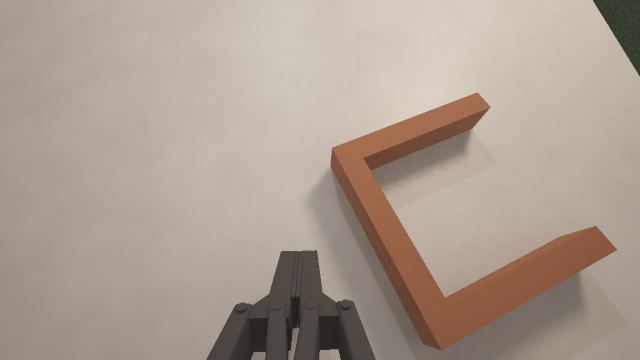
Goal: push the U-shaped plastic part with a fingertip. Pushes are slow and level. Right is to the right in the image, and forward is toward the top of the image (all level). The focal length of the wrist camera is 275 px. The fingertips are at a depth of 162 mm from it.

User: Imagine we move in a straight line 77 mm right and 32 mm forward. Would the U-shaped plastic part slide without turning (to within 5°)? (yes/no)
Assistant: yes

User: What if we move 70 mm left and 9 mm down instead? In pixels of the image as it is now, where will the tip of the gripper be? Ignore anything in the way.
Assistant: [186, 266]
